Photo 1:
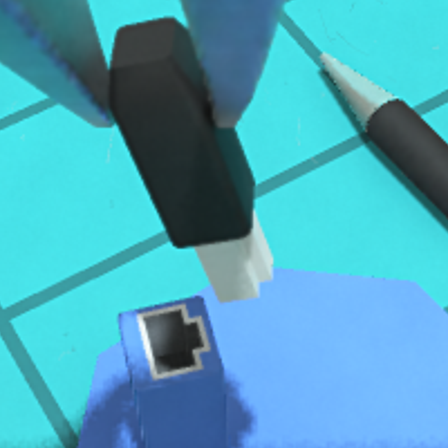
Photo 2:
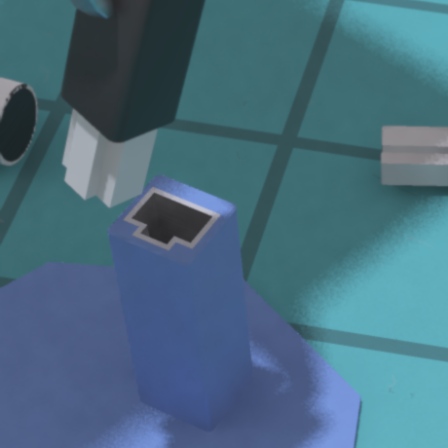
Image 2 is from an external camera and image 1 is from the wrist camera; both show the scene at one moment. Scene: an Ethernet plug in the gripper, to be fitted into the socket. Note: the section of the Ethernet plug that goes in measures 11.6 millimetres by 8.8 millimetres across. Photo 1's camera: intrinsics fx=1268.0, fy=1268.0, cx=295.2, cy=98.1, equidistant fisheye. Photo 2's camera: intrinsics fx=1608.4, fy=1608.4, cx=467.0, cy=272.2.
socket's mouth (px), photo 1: (169, 341)
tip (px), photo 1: (240, 275)
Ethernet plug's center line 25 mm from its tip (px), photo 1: (195, 169)
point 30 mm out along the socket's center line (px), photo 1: (155, 246)
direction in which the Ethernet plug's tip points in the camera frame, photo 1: [0.24, 0.74, 0.63]
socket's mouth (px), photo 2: (172, 217)
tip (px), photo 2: (101, 179)
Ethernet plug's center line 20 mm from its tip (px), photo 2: (123, 83)
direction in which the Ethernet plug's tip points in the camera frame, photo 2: [-0.31, 0.69, 0.65]
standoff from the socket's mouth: 1.99 cm
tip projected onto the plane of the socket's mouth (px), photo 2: (117, 262)
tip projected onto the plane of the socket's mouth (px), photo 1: (243, 336)

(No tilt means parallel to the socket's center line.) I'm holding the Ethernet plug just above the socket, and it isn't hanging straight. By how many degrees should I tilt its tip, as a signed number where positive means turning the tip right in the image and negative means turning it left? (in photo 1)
-14°

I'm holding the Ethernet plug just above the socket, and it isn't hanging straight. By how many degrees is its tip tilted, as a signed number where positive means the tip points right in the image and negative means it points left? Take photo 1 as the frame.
14°

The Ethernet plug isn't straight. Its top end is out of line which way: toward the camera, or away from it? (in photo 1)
away

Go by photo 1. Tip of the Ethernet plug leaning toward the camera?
Yes

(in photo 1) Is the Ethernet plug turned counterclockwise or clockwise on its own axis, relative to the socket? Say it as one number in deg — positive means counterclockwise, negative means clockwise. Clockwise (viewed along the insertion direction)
-16

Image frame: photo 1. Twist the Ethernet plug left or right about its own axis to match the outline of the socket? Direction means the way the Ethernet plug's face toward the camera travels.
right

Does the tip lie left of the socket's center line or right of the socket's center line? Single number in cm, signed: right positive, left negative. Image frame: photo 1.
1.33

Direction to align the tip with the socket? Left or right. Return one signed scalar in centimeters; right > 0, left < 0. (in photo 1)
-1.33
